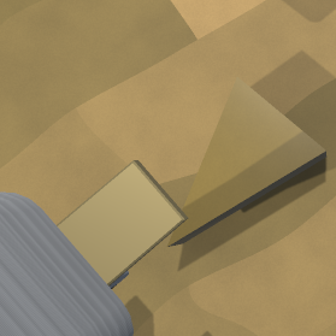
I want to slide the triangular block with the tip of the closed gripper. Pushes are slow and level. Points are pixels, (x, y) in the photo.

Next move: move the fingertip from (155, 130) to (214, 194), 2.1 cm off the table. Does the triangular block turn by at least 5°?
Yes
